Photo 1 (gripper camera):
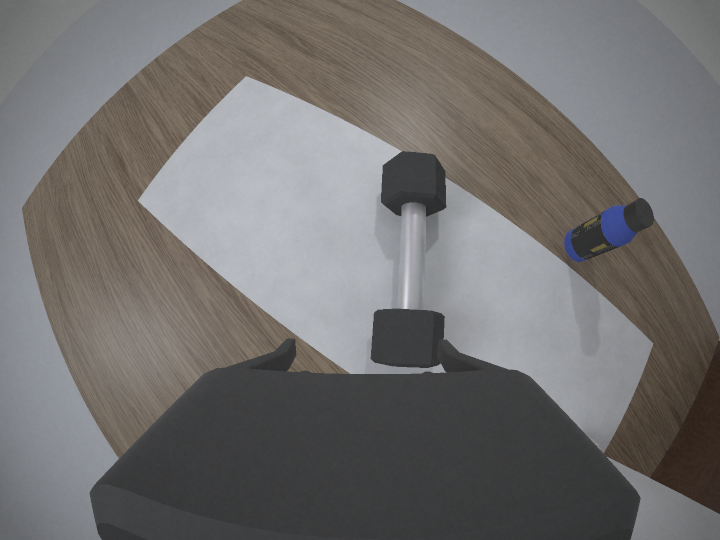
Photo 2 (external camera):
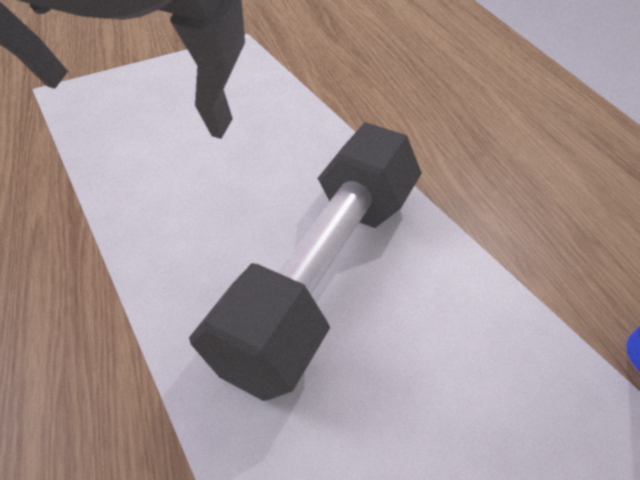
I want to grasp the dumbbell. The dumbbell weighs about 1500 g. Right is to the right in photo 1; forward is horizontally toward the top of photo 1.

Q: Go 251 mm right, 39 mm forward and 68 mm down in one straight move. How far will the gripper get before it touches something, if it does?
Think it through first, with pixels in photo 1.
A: Path of the gripper's tip: [366, 349] to [636, 282]
Height above the table: 163 mm to 94 mm
Nothing is in the way.
Answer: All the way
